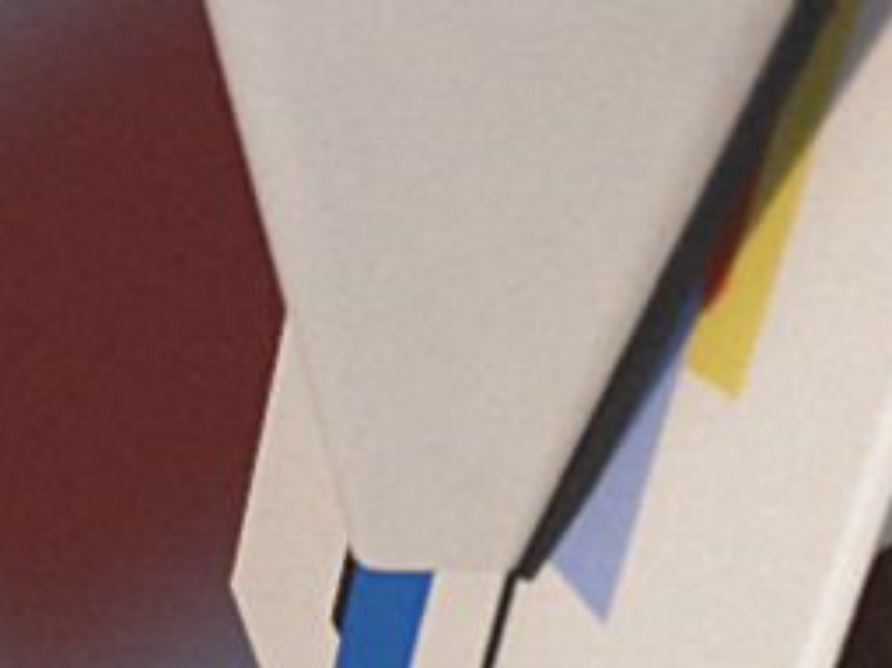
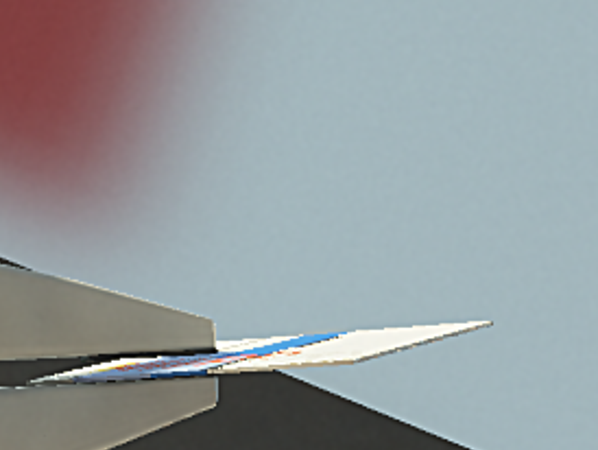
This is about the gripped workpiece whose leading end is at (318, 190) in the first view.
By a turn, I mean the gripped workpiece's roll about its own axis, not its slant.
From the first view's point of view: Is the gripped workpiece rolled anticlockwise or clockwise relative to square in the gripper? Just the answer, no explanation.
clockwise
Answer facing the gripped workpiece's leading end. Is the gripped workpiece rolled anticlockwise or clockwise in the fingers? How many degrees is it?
7 degrees anticlockwise
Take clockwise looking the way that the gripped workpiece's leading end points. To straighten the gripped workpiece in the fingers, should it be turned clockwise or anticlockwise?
anticlockwise
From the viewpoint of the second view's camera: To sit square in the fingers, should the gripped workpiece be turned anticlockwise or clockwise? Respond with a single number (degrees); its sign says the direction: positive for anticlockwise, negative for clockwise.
-7
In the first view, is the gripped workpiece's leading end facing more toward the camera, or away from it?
away
